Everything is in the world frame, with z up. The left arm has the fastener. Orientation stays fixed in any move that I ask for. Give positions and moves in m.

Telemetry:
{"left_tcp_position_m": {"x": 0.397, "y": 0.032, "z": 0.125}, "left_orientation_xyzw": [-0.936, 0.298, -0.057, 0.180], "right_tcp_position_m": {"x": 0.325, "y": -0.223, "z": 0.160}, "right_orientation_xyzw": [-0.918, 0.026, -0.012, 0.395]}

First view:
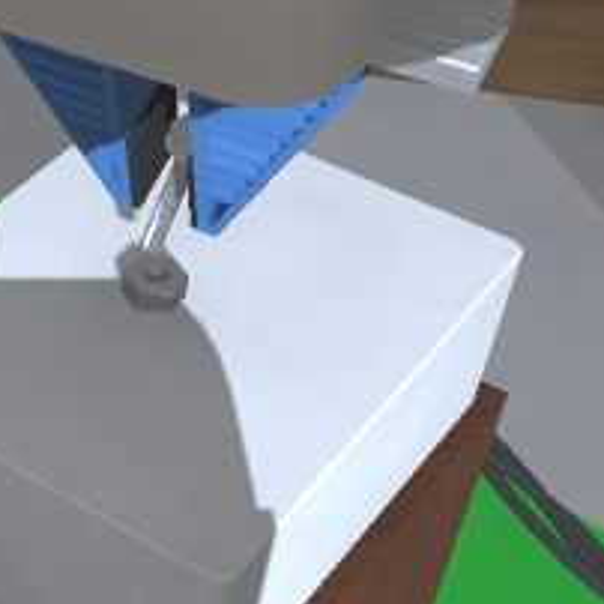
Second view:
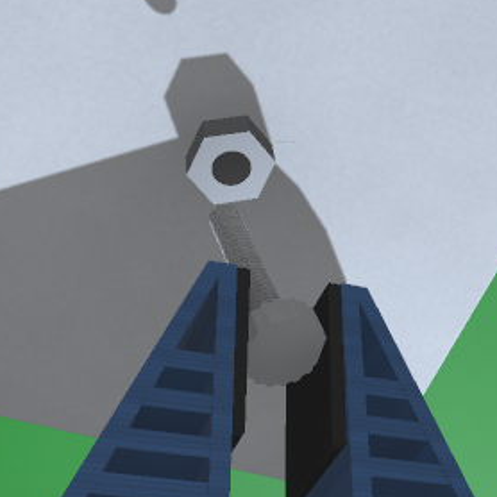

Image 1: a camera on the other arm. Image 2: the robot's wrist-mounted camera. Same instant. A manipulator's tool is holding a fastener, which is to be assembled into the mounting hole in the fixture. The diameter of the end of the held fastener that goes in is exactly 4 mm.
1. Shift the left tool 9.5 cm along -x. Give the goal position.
{"x": 0.302, "y": 0.032, "z": 0.125}
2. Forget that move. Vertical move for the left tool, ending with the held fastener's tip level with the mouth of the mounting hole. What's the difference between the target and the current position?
{"x": 0.000, "y": 0.000, "z": -0.008}
